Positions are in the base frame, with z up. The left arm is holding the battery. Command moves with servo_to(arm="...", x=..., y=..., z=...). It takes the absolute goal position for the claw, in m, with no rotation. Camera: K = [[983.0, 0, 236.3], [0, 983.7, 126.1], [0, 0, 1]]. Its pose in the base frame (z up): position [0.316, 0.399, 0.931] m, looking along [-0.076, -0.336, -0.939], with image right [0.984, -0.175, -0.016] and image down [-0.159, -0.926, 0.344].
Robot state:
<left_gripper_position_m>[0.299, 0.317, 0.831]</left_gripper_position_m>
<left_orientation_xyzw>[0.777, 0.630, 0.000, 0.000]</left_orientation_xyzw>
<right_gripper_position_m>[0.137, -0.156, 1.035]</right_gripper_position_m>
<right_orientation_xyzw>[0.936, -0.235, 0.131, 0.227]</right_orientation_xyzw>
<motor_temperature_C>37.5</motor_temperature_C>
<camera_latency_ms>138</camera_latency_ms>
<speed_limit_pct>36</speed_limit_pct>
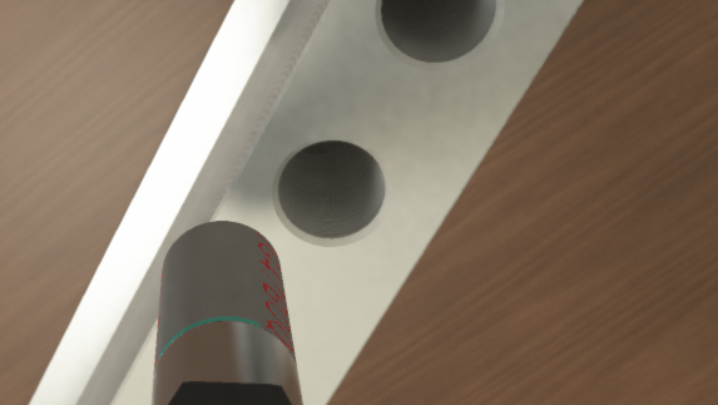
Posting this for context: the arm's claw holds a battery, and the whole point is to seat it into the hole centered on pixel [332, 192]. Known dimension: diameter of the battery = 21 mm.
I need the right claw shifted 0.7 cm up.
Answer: servo_to(arm="right", x=0.137, y=-0.156, z=1.042)
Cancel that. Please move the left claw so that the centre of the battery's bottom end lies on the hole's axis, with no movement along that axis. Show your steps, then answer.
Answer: Now at [0.299, 0.317, 0.831]
Move by [0.022, 0.001, 0.000]
x: 0.299 + 0.022 = 0.321
y: 0.317 + 0.001 = 0.318
z: 0.831 + 0.000 = 0.831
So: servo_to(arm="left", x=0.321, y=0.318, z=0.831)
